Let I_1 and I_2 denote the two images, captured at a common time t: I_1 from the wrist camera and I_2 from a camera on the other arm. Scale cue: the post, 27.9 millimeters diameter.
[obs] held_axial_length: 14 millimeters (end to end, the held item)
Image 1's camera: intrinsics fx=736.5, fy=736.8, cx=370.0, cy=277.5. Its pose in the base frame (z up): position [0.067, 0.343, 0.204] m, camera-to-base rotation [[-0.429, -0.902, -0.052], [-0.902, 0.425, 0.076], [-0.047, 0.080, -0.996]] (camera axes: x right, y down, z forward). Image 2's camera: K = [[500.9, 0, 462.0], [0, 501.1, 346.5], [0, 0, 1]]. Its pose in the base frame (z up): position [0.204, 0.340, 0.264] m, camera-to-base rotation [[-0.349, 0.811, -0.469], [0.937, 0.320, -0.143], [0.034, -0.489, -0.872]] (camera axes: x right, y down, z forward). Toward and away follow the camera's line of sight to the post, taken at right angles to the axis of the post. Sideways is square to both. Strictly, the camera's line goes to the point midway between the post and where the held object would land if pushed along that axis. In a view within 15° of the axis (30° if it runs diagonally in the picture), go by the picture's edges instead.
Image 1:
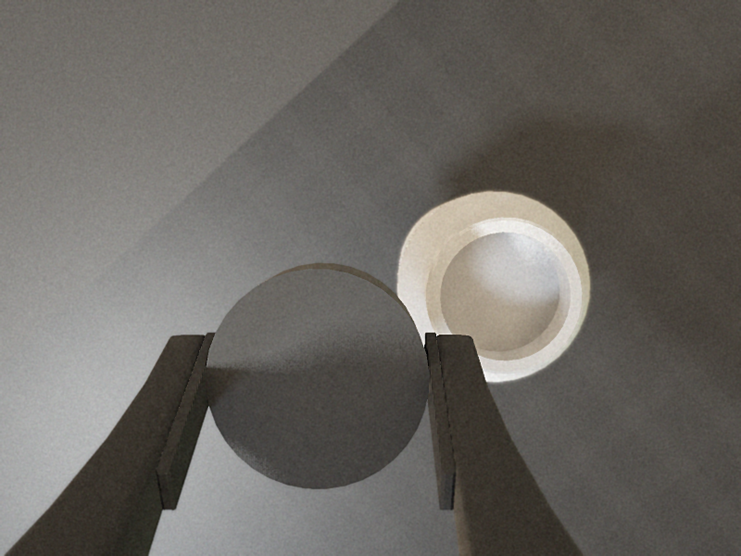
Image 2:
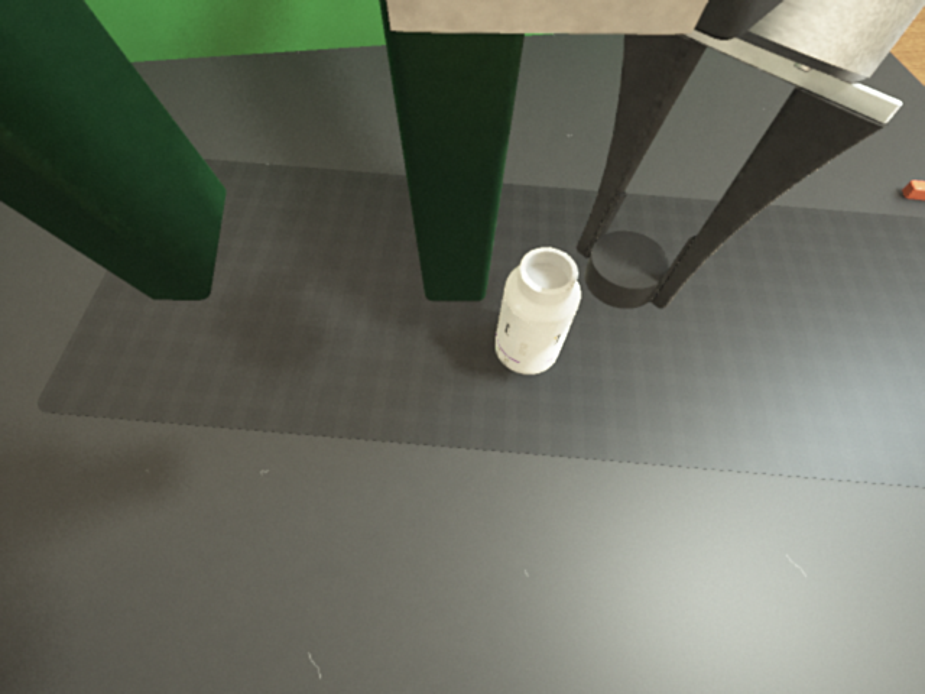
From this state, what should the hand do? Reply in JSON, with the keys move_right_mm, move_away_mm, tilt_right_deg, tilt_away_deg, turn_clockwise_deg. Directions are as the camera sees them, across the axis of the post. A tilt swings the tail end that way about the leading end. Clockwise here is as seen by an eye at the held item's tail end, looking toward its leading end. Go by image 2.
{"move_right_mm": -31.8, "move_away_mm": 3.2, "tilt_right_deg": 2, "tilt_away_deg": -1, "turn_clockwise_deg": 0}
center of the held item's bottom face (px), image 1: (323, 361)
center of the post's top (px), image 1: (505, 296)
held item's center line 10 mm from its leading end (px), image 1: (319, 374)
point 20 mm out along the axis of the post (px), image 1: (523, 310)
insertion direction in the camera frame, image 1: [0.05, -0.08, 1.00]
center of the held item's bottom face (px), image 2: (620, 280)
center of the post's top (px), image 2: (549, 269)
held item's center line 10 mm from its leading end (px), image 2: (627, 265)
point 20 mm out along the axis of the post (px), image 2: (557, 241)
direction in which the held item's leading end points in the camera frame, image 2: [0.00, 0.52, 0.85]
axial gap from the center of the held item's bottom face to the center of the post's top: 13.6 mm
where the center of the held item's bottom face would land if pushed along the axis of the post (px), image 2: (611, 297)
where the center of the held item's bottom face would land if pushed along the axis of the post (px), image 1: (332, 346)
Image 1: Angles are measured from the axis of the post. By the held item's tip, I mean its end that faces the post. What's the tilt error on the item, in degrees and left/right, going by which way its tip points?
3° left
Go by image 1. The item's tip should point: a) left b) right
b
